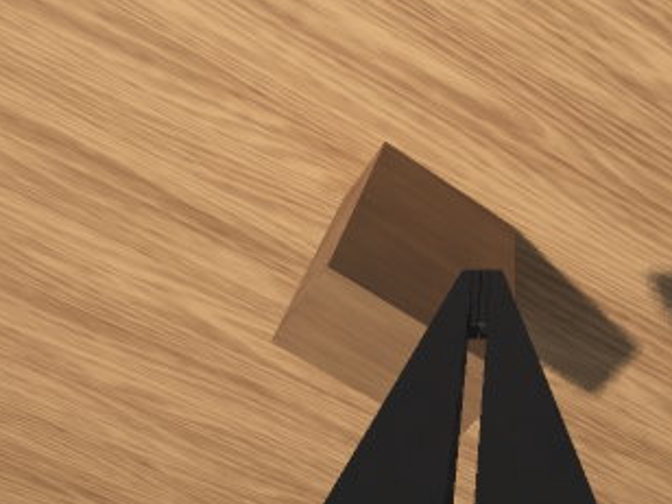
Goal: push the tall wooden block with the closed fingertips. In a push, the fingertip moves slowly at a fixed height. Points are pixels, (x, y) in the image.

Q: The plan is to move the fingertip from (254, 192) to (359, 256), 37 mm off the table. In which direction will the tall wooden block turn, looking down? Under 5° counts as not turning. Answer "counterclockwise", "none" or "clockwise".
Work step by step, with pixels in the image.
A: In the image, it goes mostly right.
The center of mass is at (414, 274). Projected to the push's height, it's at (418, 261).
The push's line passes below the center of mass.
Pushing right, below the center of mass, turns it counterclockwise.
Answer: counterclockwise
